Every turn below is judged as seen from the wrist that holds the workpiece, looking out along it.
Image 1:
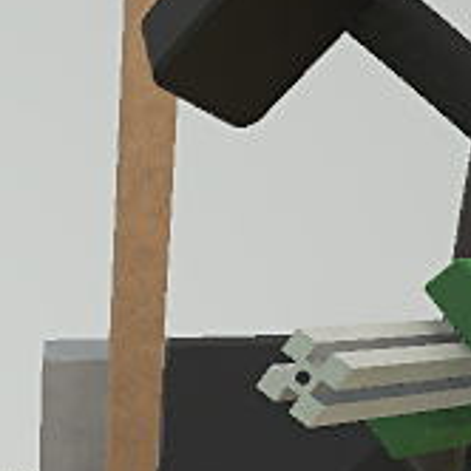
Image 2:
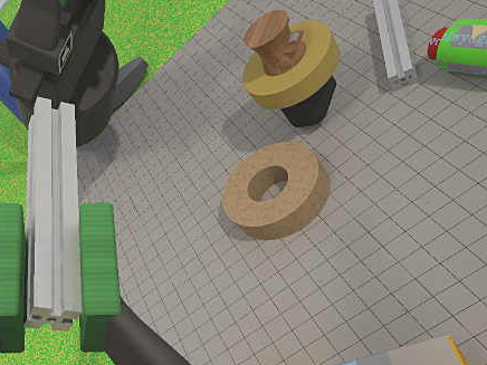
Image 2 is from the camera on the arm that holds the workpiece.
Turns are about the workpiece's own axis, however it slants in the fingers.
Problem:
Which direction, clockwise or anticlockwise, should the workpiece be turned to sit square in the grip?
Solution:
Anticlockwise
